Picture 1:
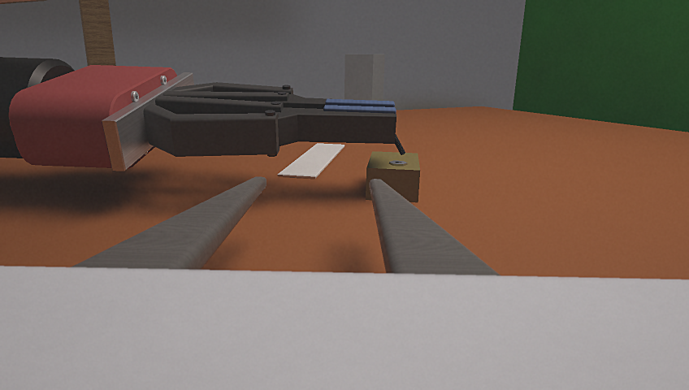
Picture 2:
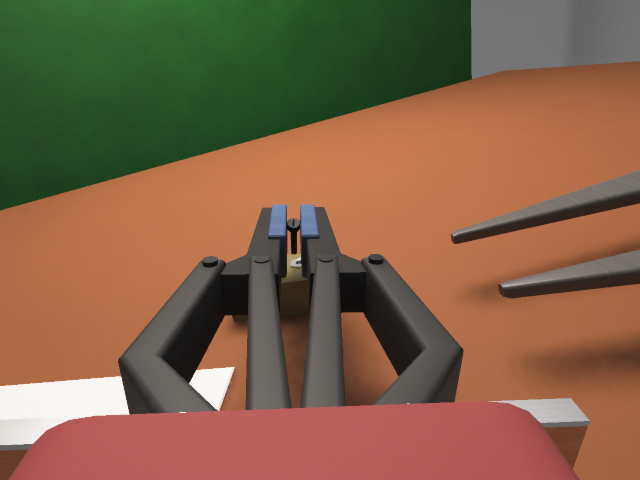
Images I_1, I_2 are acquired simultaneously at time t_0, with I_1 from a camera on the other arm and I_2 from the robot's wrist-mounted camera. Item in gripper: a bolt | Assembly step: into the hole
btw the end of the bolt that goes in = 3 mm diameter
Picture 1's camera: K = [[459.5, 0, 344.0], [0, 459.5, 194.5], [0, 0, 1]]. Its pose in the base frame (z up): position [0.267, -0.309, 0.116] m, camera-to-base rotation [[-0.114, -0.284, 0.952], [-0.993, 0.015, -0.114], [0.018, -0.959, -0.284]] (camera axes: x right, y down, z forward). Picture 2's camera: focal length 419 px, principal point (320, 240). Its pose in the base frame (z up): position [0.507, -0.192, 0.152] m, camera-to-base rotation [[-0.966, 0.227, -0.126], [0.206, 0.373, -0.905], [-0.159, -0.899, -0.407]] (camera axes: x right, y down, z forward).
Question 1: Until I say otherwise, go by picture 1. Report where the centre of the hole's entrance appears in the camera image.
(398, 162)
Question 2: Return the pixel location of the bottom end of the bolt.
(403, 153)
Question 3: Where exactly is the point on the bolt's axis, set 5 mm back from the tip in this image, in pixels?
(398, 145)
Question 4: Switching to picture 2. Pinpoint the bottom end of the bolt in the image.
(293, 252)
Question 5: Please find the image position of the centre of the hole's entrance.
(299, 262)
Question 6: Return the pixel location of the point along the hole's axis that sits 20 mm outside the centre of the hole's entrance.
(291, 222)
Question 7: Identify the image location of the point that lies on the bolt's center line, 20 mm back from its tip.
(293, 225)
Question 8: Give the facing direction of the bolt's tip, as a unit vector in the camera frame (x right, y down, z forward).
[-0.04, 0.59, 0.81]
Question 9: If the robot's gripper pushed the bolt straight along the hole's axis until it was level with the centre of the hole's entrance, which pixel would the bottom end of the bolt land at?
(295, 260)
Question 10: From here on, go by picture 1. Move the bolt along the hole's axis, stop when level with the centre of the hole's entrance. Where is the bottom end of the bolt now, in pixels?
(402, 161)
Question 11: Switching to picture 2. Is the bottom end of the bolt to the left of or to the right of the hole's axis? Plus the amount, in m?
Left, 0.0016 m
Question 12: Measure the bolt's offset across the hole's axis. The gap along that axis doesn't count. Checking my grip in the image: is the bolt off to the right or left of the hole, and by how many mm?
Left, 1.6 mm
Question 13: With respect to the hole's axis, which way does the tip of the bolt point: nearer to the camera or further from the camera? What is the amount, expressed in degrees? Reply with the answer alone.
Further, 31°
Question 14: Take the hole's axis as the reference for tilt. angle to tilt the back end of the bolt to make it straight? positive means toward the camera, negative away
-31°
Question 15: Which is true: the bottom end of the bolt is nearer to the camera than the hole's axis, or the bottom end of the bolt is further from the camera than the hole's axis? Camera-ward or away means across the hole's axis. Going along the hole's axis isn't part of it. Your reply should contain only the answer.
Further
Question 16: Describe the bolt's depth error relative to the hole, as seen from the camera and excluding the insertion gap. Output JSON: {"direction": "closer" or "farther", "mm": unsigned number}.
{"direction": "farther", "mm": 2.6}
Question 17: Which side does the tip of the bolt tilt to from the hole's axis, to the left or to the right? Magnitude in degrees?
Left, 6°
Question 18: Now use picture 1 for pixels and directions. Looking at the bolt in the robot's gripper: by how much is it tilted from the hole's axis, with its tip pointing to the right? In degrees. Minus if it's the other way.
29
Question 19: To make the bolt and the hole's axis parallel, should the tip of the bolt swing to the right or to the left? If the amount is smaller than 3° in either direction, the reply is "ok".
Left
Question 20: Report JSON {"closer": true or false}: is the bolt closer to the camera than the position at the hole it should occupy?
{"closer": false}
